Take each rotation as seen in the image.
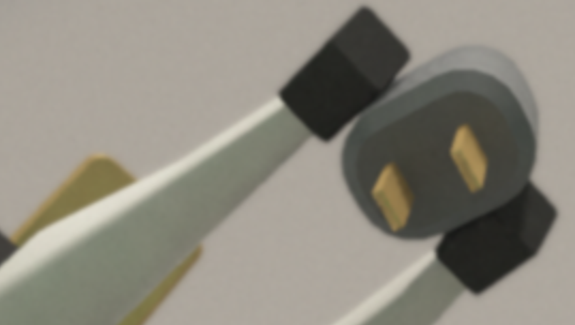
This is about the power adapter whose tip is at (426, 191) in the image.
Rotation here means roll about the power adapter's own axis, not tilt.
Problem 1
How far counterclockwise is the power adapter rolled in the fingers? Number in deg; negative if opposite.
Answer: -15
